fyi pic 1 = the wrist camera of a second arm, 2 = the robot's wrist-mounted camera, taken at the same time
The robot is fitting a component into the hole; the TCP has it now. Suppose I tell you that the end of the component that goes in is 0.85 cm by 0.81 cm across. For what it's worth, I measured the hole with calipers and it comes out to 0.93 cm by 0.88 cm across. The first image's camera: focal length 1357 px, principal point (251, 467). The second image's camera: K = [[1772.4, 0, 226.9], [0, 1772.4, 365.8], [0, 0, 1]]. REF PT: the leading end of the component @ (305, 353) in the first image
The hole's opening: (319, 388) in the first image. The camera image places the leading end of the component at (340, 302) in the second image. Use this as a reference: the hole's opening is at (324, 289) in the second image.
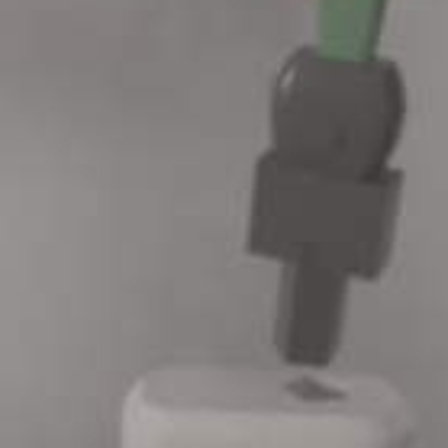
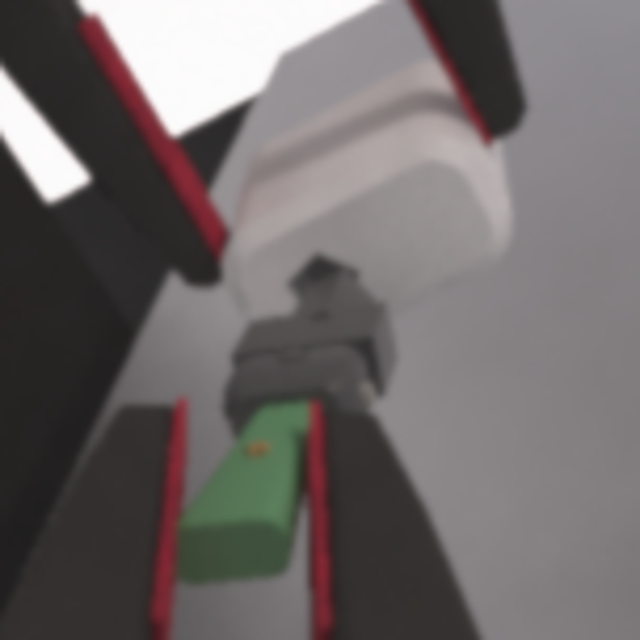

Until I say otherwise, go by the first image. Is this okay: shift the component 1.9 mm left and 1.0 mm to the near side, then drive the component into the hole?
Not yet. That move goes the wrong way. Swing the component's tail end 4.4 degrees left and 5.5 degrees to the far side, pivoting on its tip. Turn it 17.8 degrees counterclockwise, as seen from its tail end. Shift the component 1.9 mm right and 1.0 mm to the near side. Then slide it straight in.
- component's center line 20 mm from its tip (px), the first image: (326, 199)
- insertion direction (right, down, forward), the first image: [-0.03, 0.91, 0.42]
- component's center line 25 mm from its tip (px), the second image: (306, 378)
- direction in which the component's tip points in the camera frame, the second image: [0.21, -0.36, 0.91]
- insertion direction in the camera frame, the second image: [0.09, -0.41, 0.91]
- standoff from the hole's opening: 4.1 mm
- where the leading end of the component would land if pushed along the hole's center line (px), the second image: (341, 289)
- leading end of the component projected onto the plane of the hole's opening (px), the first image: (304, 384)
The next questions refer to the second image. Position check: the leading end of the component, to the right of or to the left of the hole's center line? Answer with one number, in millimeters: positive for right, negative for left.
+2.1
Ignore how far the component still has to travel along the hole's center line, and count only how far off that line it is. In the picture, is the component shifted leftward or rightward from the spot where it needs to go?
It's shifted rightward.
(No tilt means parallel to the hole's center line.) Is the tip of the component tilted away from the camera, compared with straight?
Yes
